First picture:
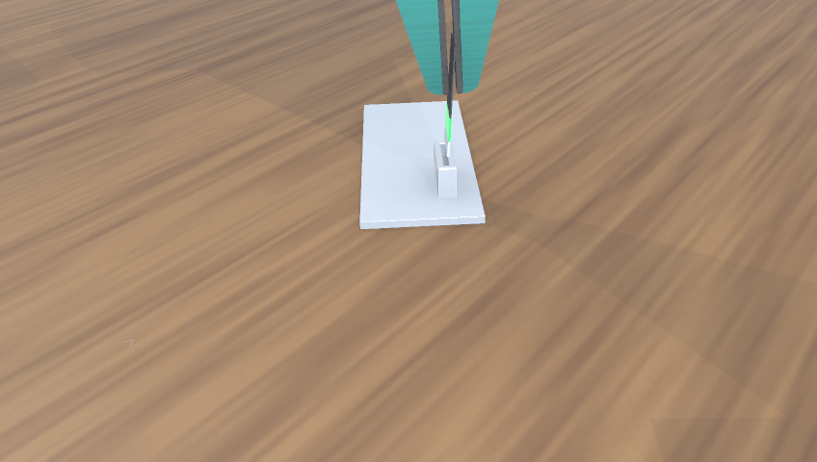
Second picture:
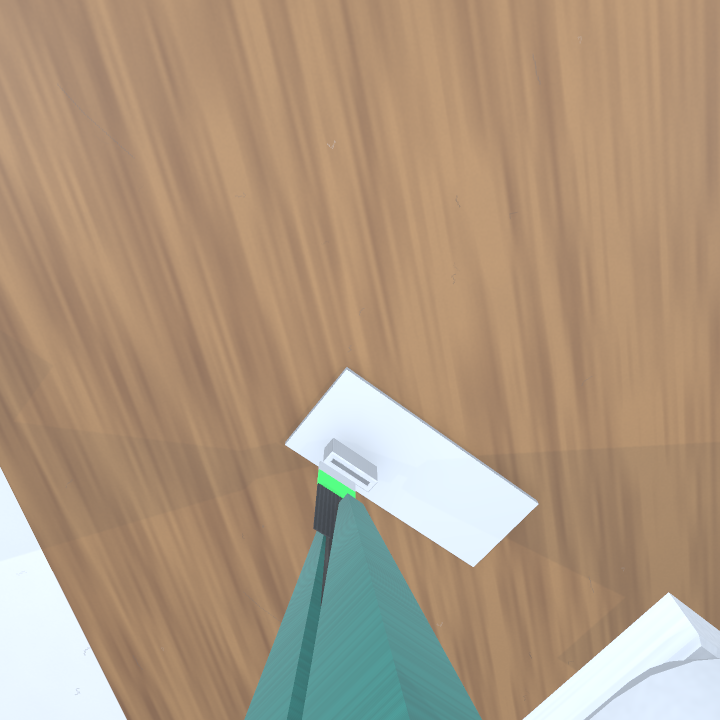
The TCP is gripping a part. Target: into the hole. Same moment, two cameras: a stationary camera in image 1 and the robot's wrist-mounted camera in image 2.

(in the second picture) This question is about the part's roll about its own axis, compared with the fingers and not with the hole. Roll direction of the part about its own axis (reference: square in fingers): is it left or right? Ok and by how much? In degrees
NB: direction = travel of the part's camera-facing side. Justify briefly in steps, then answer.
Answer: Across its tip, its midline runs from (319, 461) to (355, 483)
Square in the fingers, that would run from (319, 461) to (354, 484)
So it's rolled about 0°
Answer: 0°

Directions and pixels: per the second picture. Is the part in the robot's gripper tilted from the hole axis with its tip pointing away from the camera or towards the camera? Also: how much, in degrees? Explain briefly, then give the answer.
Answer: Tip at (337, 472)
10 mm back along its center line: (336, 495)
If it were straight, that would be at (336, 492)
The difference has a component of 2.7 px away from the camera
At about 3.12 px/mm, that's 2.7 / 3.12 = 0.9 mm
Its tail end leans asin(0.9 / 10) = 5° that way, so its tip points towards the camera
Answer: 5° towards

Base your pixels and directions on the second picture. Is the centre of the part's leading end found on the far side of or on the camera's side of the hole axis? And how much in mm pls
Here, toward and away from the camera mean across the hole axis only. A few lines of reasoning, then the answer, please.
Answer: The second picture: tip at (337, 472), hole at (350, 472)
The first picture: tip at (446, 147), hole at (444, 153)
Let g be the gap along the axis, d the offset away from the second picture's camera, and s the offset to the right in the second picture
s ≈ -3.7 mm
In the second picture it looks 0.0 mm out along the axis: 0.53 g + 0.85 d + 0.02 s = 0.0
In the first picture it looks 1.7 mm out along the axis: 0.9 g + 0.28 d + 0.34 s = 1.7
Solving: g = 4.0 mm, d = -2.4 mm
Answer: 2.4 mm to the camera's side

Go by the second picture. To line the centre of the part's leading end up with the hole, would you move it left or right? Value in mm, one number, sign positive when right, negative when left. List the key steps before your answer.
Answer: Tip at (337, 472), hole at (350, 472)
Gap along the axis ≈ 4.0 mm
Pushed straight in, it lands at (338, 465)
Its miss has a component of 12.8 px left
Scale that way ≈ 3.4 px/mm
Offset = 12.8 / 3.4 = 3.8 mm
Answer: +3.8
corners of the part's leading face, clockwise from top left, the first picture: (444, 137), (446, 137), (449, 157), (447, 156)
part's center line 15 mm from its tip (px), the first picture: (450, 90)
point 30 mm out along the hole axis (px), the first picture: (443, 42)
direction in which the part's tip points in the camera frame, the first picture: [-0.03, 0.88, 0.48]
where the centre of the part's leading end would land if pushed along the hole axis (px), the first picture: (446, 161)
